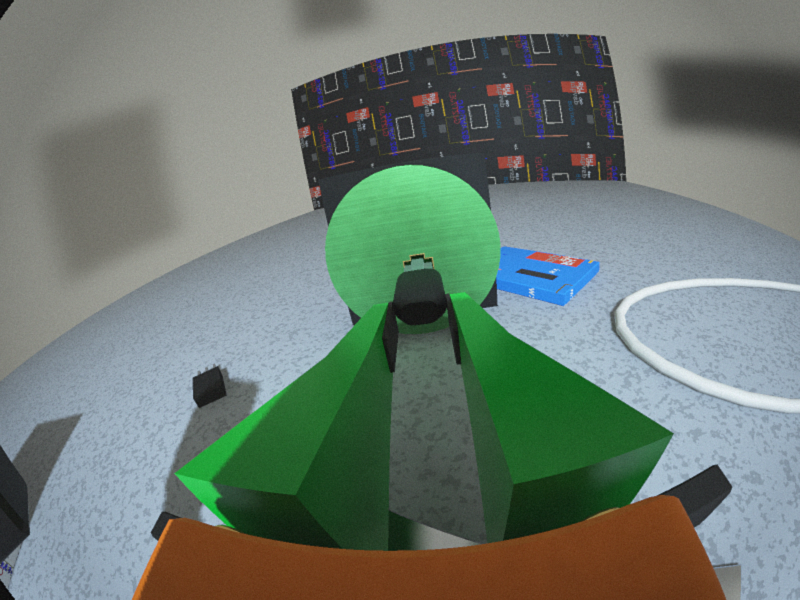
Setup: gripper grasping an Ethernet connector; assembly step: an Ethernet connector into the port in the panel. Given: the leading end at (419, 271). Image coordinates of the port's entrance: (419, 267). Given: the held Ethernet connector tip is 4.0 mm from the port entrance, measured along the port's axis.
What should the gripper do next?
It's lined up and straight, so guide it straight in.

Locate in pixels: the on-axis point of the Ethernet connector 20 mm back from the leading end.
(419, 288)

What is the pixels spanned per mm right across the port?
2.3

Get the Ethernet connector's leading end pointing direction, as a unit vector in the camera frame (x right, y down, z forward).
[0.03, -0.40, 0.91]

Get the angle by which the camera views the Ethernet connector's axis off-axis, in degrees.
19

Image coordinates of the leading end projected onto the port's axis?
(419, 270)

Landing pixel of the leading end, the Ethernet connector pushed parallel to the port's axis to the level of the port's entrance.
(419, 268)
